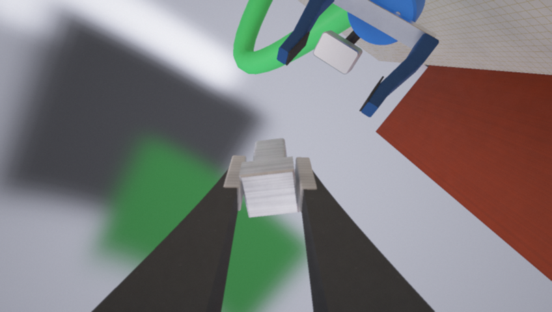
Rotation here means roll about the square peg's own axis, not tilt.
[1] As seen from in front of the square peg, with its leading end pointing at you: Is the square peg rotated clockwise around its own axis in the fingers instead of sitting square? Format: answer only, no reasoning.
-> Yes

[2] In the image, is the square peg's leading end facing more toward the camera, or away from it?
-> Away

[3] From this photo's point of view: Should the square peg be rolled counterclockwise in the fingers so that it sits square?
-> No

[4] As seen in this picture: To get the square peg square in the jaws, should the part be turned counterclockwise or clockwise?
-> Clockwise

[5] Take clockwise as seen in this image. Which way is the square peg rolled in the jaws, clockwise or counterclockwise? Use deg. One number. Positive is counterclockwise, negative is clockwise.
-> 9
